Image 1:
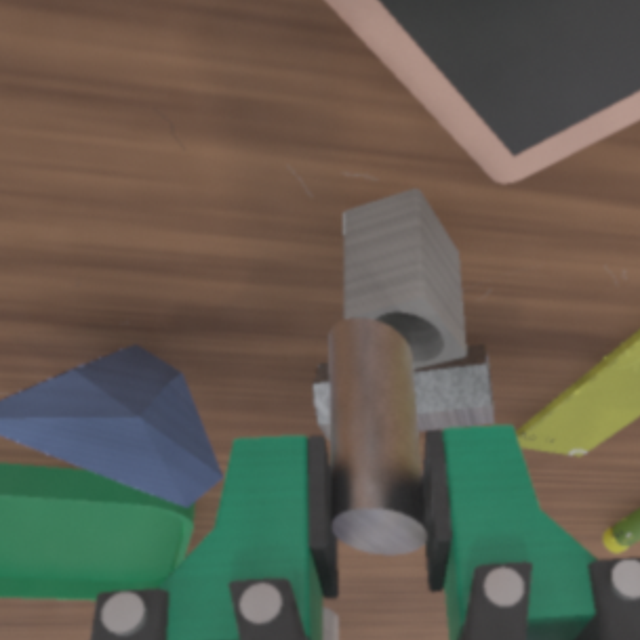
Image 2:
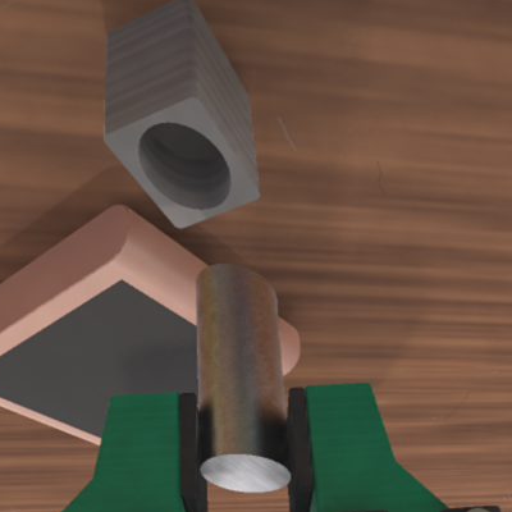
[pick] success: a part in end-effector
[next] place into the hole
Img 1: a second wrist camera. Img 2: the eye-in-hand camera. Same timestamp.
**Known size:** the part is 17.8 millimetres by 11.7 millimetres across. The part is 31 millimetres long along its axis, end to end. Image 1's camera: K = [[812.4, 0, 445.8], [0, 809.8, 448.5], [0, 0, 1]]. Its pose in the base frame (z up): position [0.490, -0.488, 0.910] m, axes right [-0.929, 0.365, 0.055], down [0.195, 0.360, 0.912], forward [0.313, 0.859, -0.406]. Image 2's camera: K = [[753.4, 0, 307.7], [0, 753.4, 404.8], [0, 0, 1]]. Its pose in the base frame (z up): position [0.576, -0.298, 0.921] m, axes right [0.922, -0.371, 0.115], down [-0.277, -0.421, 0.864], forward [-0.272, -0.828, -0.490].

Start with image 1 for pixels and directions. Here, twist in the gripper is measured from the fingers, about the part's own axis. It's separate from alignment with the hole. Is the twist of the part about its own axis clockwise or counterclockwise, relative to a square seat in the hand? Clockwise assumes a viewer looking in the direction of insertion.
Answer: Counterclockwise
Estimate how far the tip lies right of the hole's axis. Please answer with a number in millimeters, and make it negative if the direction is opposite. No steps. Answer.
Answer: -6.2
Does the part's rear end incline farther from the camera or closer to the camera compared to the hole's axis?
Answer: Closer
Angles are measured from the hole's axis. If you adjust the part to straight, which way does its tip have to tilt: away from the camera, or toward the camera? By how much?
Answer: Toward the camera, 5 degrees
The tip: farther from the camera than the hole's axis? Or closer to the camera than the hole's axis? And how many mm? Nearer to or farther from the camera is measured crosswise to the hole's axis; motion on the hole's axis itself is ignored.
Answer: Closer, 15.9 mm
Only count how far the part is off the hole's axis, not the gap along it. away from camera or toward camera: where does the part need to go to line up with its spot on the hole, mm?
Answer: away from camera, 15.9 mm
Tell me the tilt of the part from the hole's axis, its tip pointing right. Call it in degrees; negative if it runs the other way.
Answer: -2
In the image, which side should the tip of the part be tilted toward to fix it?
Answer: Right
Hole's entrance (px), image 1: (407, 338)
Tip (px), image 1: (371, 350)
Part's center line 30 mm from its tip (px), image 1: (380, 525)
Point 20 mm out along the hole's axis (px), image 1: (412, 438)
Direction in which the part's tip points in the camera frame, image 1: [-0.09, -0.87, 0.48]
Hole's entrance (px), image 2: (186, 169)
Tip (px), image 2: (237, 293)
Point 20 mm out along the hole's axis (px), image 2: (191, 271)
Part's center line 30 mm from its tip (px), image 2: (246, 466)
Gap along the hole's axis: 11.9 mm
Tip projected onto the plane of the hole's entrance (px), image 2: (232, 238)
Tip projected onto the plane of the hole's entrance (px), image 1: (370, 287)
